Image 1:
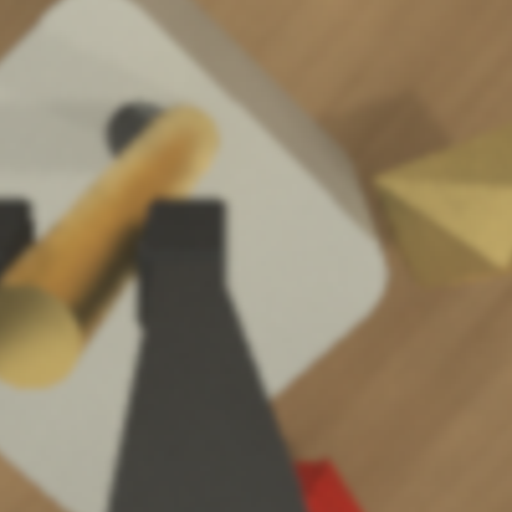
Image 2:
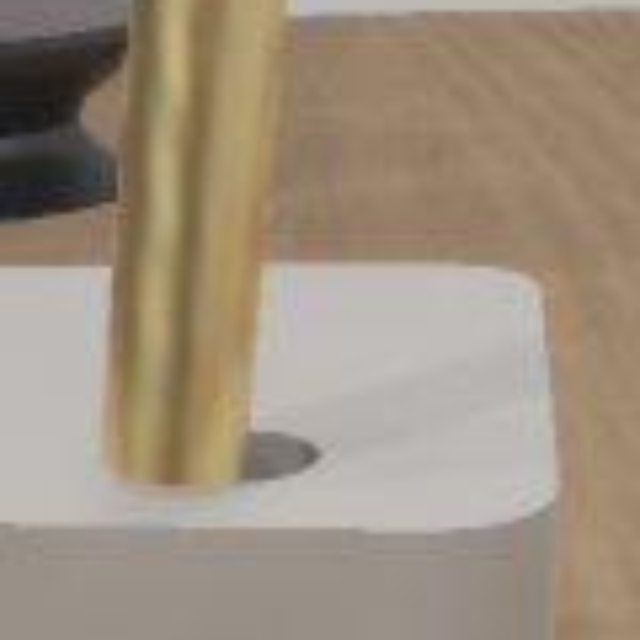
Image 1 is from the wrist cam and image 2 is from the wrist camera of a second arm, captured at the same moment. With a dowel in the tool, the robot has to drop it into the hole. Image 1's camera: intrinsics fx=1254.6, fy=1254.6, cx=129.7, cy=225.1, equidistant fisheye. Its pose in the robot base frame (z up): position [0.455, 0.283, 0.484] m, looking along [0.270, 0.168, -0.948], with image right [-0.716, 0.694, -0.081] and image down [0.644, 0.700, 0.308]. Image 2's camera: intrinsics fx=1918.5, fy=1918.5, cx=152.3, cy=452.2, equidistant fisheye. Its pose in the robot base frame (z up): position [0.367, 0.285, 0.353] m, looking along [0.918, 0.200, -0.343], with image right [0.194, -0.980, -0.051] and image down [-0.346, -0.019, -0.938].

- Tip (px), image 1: (184, 139)
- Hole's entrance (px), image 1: (141, 136)
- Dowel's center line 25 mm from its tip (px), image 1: (147, 185)
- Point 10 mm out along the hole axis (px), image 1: (135, 153)
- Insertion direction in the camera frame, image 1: [0.08, -0.31, 0.95]
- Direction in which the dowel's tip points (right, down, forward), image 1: [0.23, -0.30, 0.93]
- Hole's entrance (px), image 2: (245, 456)
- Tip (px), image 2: (171, 464)
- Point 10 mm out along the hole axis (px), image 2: (240, 324)
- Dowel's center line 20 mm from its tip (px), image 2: (194, 184)
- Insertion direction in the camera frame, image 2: [0.05, 0.94, 0.34]
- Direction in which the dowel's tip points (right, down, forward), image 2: [-0.07, 0.96, 0.26]
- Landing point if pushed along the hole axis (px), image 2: (172, 477)
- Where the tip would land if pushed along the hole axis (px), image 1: (184, 138)
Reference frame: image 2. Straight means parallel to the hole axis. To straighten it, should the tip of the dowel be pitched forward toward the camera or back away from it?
The tip should be pitched back away from the camera.
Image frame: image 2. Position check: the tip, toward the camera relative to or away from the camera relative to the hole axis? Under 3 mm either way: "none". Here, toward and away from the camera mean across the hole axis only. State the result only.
Toward
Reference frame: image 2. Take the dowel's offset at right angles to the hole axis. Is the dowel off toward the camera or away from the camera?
toward the camera
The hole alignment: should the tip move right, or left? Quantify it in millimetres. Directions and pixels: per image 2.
5.3 mm right
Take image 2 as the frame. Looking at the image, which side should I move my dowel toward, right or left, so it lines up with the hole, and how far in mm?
Right, 5.3 mm
